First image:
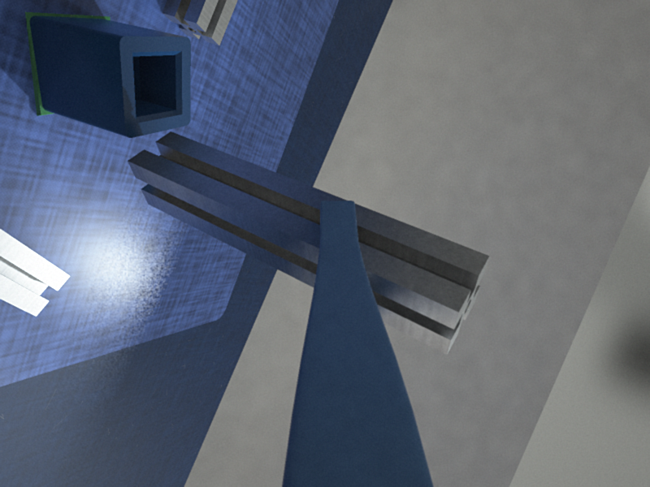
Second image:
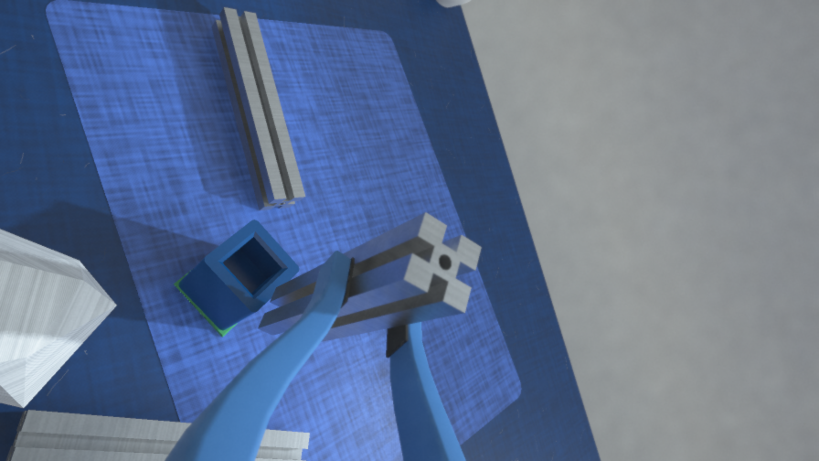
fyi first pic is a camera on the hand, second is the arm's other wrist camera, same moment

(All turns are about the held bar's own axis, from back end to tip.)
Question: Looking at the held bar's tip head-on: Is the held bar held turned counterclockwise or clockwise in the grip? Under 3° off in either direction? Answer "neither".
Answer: clockwise

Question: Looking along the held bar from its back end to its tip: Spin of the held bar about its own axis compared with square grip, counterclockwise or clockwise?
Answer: counterclockwise

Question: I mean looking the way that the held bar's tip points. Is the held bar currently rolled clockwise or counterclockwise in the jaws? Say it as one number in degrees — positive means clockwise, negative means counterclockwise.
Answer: -6
